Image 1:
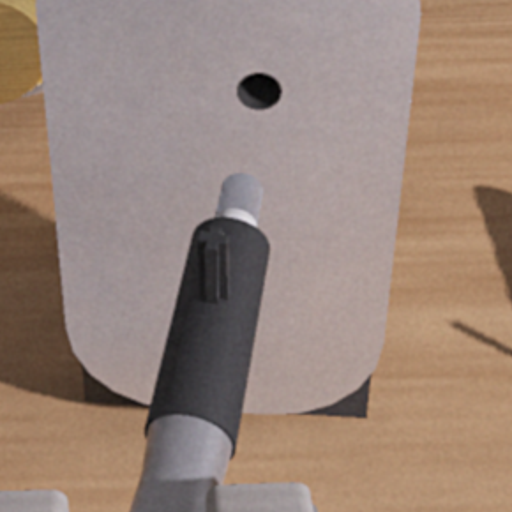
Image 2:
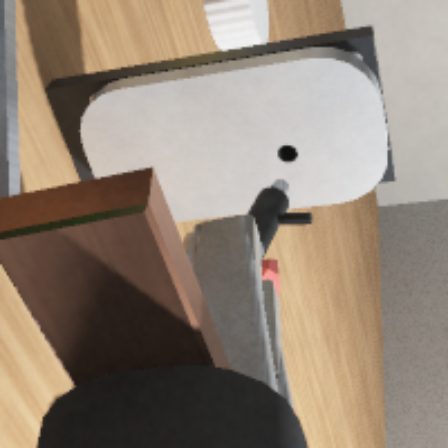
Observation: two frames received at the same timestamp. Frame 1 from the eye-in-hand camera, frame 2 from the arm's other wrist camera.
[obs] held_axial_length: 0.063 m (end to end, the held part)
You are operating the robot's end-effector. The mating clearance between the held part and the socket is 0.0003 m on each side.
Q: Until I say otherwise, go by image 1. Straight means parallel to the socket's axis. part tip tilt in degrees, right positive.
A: 7

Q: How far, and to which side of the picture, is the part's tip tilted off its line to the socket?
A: 7° to the right

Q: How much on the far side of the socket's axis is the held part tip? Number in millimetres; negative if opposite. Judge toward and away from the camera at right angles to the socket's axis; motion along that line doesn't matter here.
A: -0.3

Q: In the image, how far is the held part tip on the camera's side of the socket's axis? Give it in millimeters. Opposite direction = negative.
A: 0.3

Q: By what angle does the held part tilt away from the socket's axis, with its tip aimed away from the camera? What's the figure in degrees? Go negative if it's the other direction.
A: -7

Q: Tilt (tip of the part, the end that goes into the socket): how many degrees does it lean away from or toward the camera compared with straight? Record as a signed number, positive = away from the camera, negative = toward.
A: -7°
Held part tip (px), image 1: [242, 187]
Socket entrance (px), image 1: [259, 91]
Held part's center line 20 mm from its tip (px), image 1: [207, 355]
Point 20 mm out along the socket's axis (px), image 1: [256, 206]
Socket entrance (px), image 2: [287, 153]
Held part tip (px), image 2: [281, 186]
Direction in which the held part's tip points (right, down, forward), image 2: [0.29, -0.46, 0.84]
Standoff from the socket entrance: 17.5 mm
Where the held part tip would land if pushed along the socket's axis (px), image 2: [287, 149]
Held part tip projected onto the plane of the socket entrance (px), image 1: [247, 88]

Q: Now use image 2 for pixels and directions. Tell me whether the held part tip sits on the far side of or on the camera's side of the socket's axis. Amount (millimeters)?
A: 1.4 mm to the camera's side

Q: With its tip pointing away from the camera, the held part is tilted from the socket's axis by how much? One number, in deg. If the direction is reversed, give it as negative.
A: 4
